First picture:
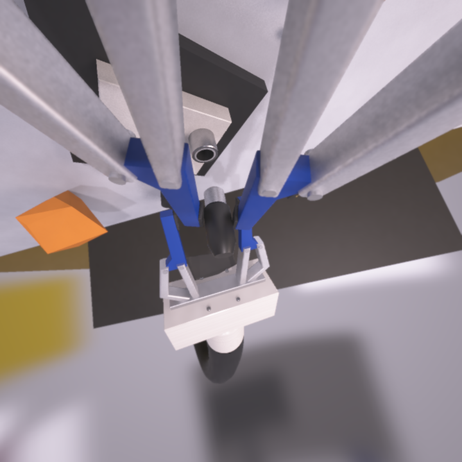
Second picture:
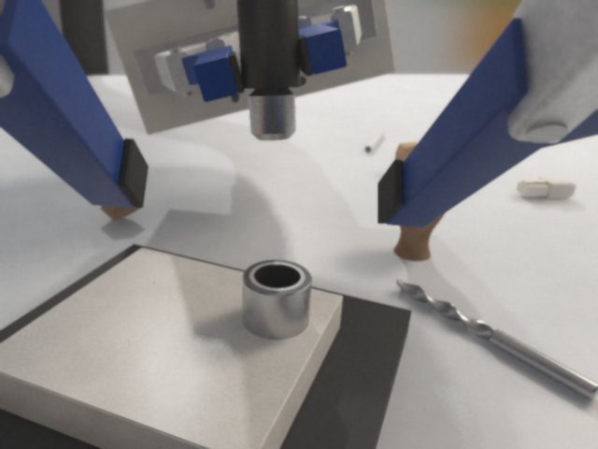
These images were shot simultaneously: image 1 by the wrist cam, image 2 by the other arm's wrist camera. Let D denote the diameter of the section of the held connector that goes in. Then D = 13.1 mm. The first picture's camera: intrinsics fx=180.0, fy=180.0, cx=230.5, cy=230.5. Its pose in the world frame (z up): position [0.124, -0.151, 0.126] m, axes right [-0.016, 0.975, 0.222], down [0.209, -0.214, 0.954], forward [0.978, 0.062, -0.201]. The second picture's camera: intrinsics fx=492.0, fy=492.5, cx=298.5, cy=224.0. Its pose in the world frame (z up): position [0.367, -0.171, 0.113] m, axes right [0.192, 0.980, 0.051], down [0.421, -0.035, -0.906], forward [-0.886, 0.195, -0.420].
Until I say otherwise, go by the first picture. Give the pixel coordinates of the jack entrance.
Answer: (205,155)

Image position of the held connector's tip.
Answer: (213,190)

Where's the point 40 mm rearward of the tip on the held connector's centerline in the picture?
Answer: (223,250)

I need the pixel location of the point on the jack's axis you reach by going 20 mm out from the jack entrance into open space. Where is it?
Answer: (210,178)

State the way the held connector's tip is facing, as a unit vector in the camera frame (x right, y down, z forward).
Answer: [-0.17, -0.92, 0.36]

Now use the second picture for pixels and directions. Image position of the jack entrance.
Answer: (277,275)

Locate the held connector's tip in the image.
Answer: (273,138)

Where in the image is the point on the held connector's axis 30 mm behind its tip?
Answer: (268,26)

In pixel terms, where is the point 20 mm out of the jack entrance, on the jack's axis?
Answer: (279,212)

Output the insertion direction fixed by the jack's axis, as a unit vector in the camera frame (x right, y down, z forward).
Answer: [-0.05, 0.91, 0.42]

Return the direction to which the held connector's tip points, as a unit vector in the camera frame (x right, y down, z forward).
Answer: [0.03, 0.96, 0.28]

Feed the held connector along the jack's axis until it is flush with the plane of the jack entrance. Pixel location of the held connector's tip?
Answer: (270,251)

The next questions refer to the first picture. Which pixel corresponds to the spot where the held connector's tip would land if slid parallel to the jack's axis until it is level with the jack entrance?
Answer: (202,141)

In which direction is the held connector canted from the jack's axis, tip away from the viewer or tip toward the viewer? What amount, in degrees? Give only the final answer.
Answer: Away, 9°

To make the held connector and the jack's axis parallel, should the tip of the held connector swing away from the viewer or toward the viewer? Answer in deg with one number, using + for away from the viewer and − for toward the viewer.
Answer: -9

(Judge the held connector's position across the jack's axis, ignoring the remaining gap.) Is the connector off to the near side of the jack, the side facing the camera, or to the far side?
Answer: near

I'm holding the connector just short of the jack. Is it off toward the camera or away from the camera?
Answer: It's off toward the camera.

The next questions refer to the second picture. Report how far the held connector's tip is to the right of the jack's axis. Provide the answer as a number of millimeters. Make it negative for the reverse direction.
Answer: -2.4

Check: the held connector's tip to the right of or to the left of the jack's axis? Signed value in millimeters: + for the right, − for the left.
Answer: -2.4
